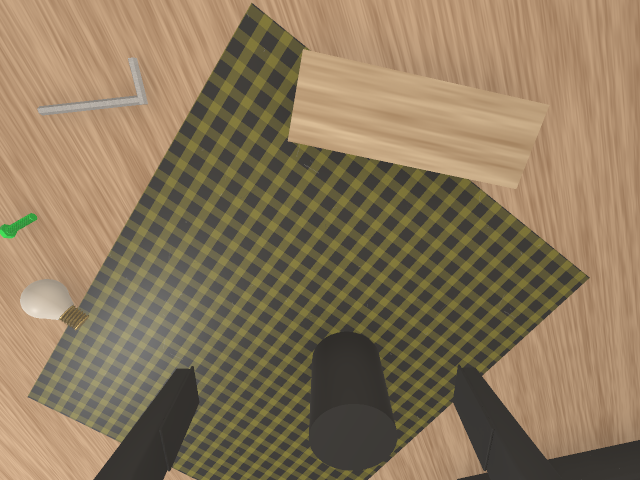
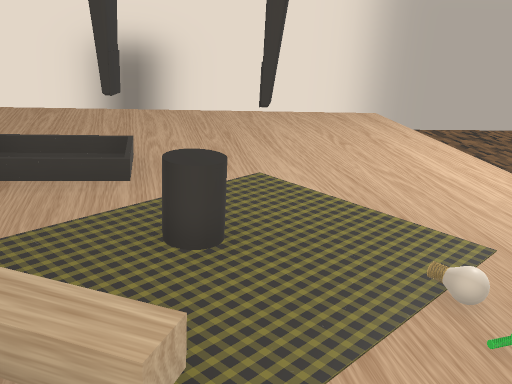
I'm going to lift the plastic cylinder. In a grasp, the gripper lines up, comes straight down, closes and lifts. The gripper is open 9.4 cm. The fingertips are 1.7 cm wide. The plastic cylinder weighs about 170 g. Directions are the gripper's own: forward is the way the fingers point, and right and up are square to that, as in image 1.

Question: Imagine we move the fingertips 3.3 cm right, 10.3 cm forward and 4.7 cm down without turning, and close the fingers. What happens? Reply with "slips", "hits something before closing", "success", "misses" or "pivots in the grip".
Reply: misses
